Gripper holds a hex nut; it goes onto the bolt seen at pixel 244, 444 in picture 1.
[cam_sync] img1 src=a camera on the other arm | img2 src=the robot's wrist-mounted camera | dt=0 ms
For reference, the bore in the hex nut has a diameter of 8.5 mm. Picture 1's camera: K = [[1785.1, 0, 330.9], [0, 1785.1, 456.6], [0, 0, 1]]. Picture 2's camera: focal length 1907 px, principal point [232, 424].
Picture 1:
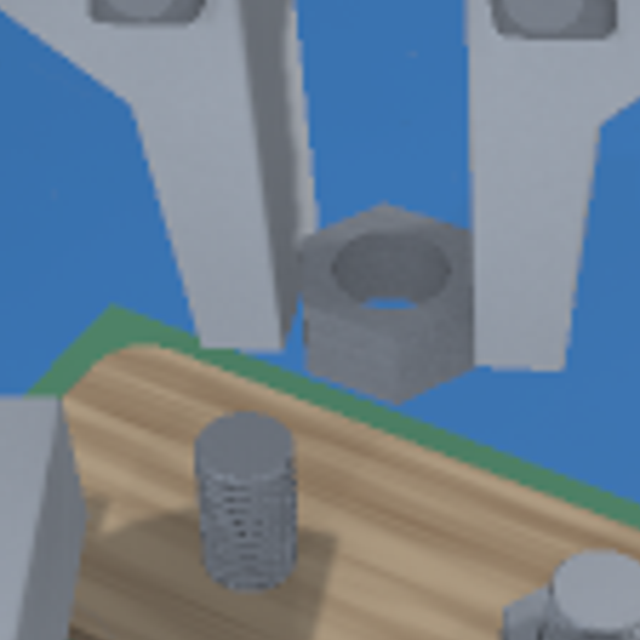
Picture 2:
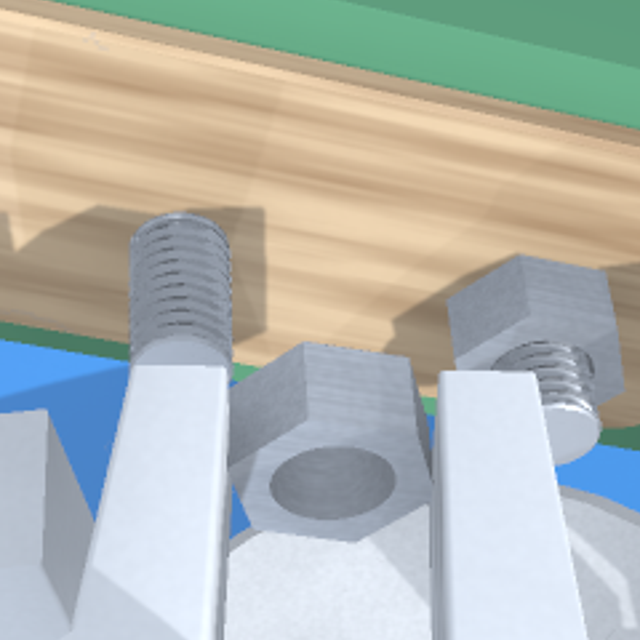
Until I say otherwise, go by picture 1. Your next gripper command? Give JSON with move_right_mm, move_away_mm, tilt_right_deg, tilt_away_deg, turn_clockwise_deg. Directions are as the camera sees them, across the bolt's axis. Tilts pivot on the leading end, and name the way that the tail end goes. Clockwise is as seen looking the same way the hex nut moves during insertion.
{"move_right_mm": -11.1, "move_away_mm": -3.3, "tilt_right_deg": 0, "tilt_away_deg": 2, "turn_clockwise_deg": 0}
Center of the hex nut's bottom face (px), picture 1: [389, 337]
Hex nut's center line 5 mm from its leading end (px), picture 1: [390, 287]
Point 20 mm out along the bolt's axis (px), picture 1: [233, 240]
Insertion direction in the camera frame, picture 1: [0.00, 0.70, 0.72]
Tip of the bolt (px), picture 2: [181, 373]
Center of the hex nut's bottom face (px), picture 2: [326, 403]
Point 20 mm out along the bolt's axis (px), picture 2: [184, 599]
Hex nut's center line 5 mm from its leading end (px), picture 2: [331, 462]
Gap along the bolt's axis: 7.9 mm
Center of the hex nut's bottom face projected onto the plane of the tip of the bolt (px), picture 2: [320, 318]
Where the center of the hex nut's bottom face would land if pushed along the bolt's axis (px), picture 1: [387, 412]
